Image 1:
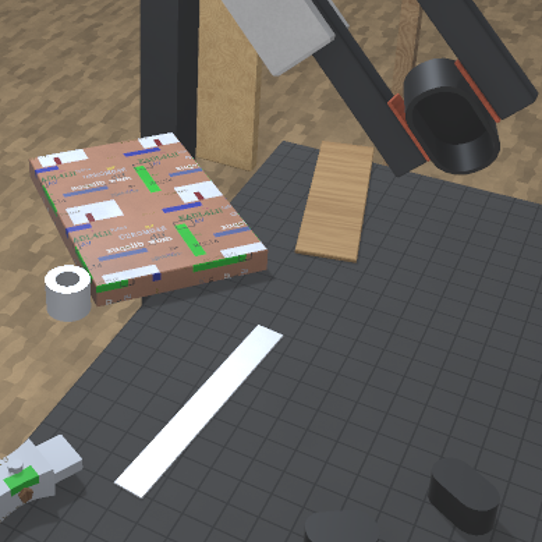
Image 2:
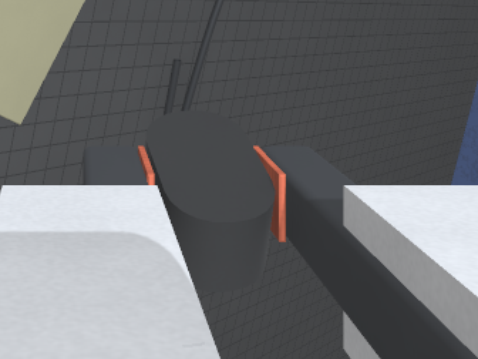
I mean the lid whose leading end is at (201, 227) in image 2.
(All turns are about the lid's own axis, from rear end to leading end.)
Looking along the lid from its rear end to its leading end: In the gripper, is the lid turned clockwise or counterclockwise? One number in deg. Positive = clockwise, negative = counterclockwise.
-8
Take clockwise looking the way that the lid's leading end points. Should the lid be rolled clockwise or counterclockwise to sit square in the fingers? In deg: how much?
8 degrees clockwise
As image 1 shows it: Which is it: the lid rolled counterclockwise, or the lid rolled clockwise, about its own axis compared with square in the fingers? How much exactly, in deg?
8 degrees clockwise
